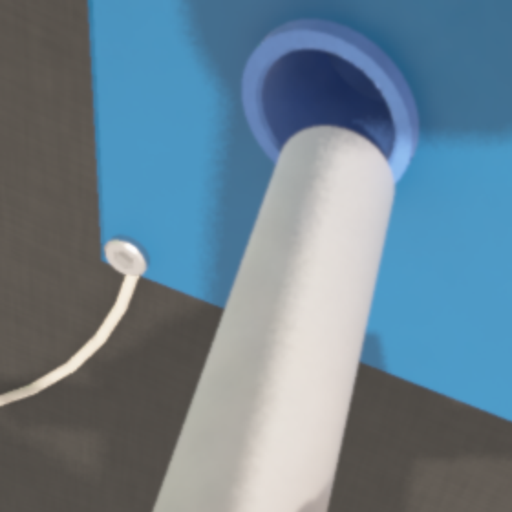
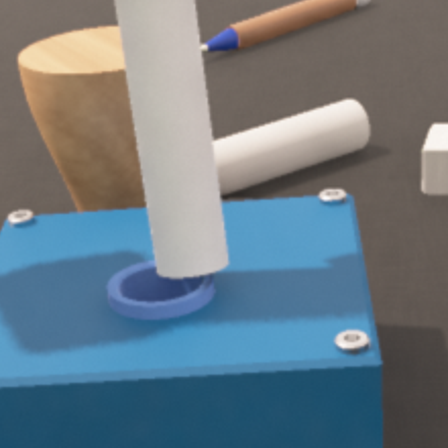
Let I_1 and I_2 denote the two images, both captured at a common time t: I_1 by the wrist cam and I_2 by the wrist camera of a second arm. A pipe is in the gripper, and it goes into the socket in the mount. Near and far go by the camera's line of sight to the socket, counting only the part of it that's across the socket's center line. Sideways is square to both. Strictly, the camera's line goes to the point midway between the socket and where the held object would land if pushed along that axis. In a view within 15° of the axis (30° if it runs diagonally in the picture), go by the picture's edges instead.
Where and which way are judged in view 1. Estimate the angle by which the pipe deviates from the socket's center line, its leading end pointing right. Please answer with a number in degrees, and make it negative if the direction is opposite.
-8.5
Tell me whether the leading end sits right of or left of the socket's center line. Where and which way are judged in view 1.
Right
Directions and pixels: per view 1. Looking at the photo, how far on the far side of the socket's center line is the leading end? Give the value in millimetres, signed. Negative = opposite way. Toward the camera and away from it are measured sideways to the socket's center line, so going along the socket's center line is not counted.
6.0
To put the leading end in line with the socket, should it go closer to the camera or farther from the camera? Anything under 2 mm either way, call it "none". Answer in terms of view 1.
Closer
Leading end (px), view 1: x=336, y=180
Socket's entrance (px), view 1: x=327, y=120
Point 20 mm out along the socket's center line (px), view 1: x=272, y=200
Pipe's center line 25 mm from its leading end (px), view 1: x=305, y=290
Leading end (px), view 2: x=192, y=267
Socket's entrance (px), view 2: x=160, y=281
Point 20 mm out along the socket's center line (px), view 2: x=149, y=196
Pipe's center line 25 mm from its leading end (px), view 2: x=176, y=153
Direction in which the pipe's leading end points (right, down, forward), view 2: [0.13, 0.90, 0.41]
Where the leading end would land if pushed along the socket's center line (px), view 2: x=193, y=273
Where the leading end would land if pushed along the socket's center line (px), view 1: x=340, y=174
